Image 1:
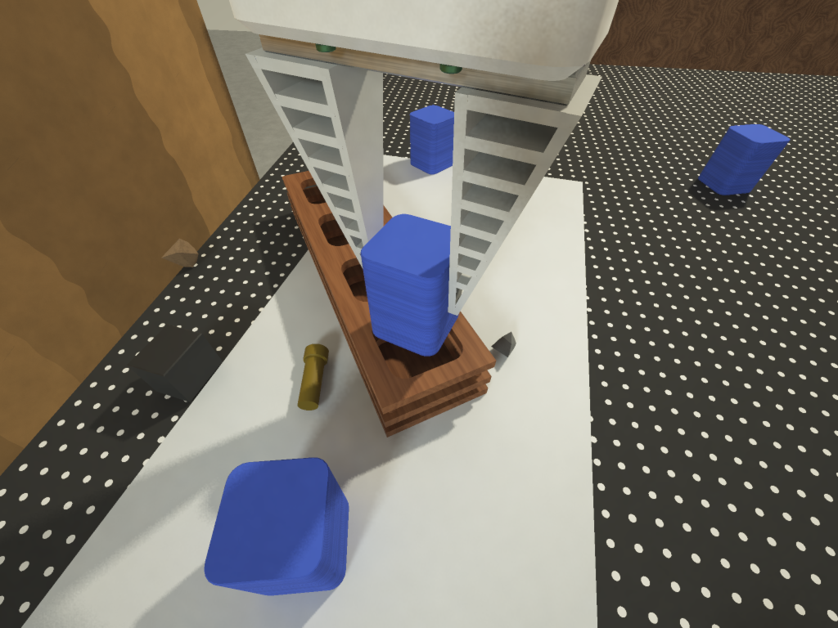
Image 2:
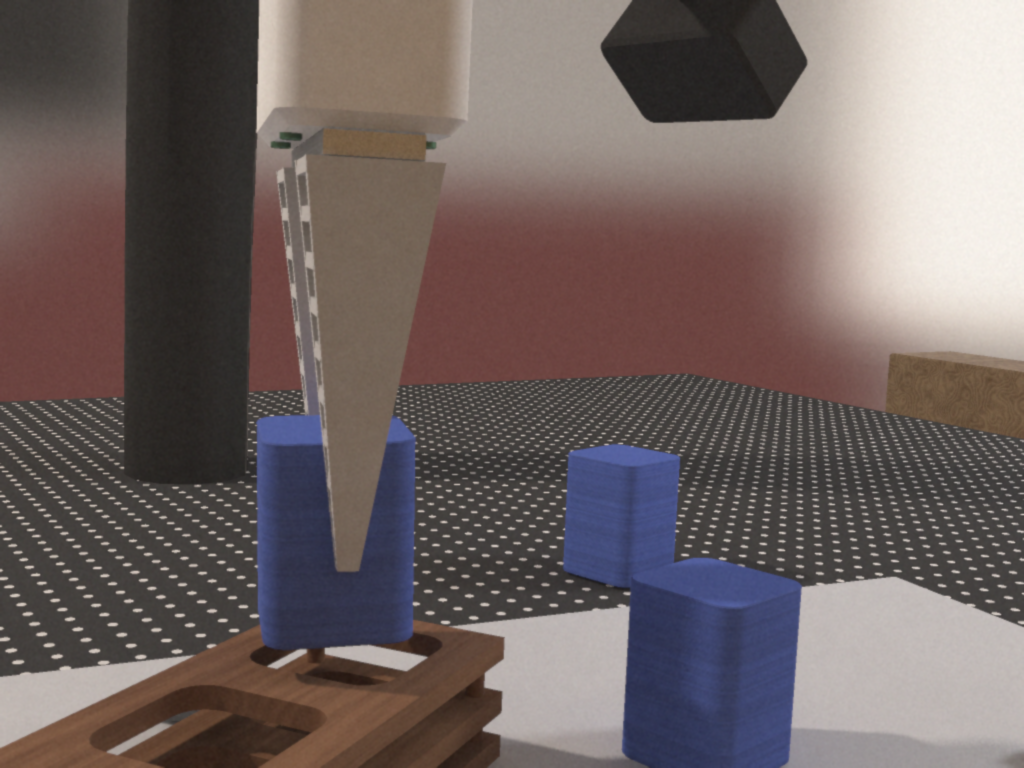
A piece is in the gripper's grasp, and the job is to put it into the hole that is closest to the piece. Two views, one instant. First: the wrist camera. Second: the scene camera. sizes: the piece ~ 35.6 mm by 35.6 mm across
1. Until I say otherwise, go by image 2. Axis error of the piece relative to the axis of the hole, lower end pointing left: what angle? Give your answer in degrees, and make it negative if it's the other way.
-1
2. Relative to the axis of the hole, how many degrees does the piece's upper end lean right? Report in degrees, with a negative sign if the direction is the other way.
-1
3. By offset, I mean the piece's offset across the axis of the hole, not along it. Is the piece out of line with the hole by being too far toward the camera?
Yes
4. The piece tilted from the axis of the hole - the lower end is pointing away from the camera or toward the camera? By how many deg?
Away, 1°
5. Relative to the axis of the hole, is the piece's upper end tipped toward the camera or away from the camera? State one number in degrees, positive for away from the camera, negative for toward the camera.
-1
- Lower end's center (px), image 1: [416, 321]
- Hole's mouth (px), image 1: [416, 338]
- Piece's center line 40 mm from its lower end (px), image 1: [415, 259]
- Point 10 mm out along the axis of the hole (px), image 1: [416, 326]
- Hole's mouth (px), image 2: [348, 649]
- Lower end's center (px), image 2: [333, 621]
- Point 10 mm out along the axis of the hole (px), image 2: [349, 611]
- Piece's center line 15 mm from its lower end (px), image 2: [333, 563]
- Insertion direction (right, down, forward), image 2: [-0.04, 0.99, 0.13]
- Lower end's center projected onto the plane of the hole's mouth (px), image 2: [332, 653]
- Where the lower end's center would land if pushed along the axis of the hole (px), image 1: [416, 331]
